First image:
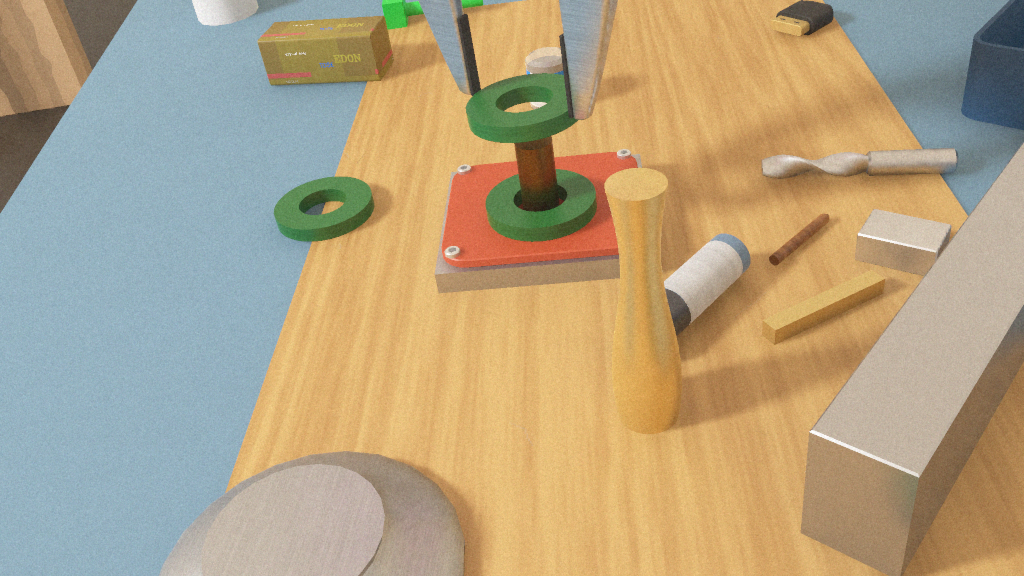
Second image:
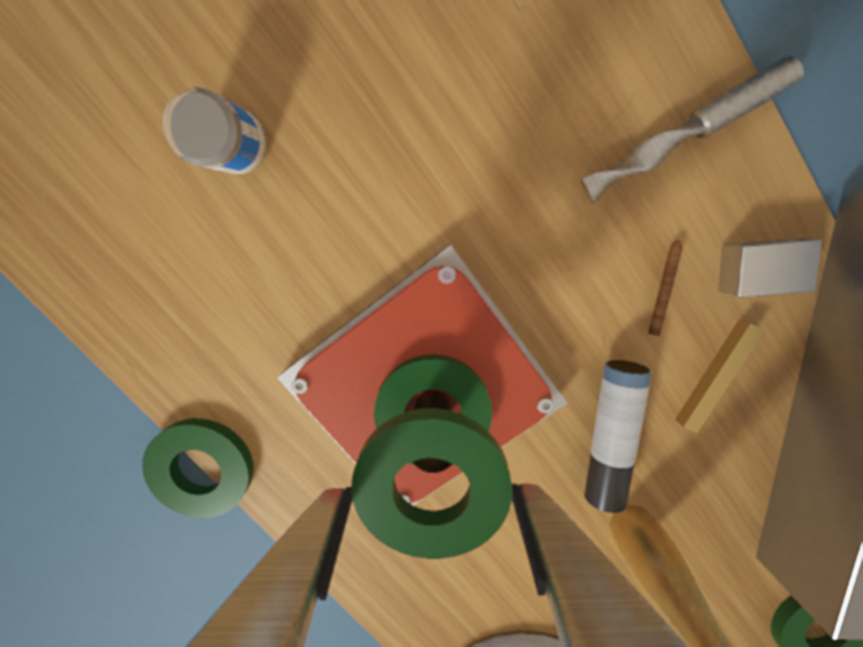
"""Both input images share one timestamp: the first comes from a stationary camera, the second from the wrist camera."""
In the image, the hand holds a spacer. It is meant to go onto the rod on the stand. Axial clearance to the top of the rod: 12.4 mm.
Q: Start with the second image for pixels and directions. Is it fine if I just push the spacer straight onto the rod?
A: Not yet. Swing the spacer's tail end 2.3° right, pivoting on its leading end. Then slide it straight on.
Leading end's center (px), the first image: [526, 114]
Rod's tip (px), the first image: [533, 140]
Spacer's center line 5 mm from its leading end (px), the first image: [524, 103]
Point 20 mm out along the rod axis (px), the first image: [527, 96]
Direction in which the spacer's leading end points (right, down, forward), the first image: [0.17, 0.80, 0.57]
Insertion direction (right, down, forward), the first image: [0.13, 0.80, 0.59]
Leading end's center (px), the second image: [432, 478]
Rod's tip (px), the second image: [433, 452]
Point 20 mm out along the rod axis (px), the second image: [433, 489]
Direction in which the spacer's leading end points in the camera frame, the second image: [0.04, -0.26, 0.97]
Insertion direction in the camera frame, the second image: [0.00, -0.24, 0.97]
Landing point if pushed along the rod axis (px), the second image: [432, 456]
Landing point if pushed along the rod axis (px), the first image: [530, 141]
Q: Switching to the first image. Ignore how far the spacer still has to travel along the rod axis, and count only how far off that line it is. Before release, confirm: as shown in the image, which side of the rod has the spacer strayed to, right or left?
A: Left
